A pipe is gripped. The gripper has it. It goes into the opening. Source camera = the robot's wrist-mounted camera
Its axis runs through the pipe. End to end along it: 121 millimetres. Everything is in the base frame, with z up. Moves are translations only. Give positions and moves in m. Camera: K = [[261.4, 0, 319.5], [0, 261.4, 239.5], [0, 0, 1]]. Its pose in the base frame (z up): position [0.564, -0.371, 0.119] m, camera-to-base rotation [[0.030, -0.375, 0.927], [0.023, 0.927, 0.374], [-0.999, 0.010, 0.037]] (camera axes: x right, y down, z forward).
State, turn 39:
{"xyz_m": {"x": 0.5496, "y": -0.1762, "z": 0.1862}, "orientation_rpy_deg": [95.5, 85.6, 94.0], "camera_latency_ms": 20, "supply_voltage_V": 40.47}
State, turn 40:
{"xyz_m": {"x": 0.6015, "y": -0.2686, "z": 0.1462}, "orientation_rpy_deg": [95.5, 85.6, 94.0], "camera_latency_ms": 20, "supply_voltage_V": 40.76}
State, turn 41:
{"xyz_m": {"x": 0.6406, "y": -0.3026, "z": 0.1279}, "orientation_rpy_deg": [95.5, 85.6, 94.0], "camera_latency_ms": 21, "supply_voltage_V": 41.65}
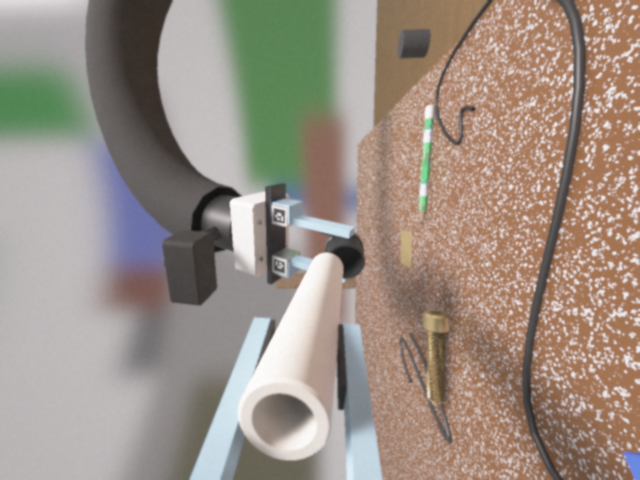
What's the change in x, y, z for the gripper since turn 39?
{"x": 0.0910, "y": -0.1264, "z": -0.0583}

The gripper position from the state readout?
{"x": 0.6406, "y": -0.3026, "z": 0.1279}

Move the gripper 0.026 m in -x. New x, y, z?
{"x": 0.6146, "y": -0.3026, "z": 0.1279}

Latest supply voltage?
41.65 V

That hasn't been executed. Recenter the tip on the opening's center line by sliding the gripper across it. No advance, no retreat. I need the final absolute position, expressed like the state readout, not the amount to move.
{"x": 0.6405, "y": -0.2978, "z": 0.1140}
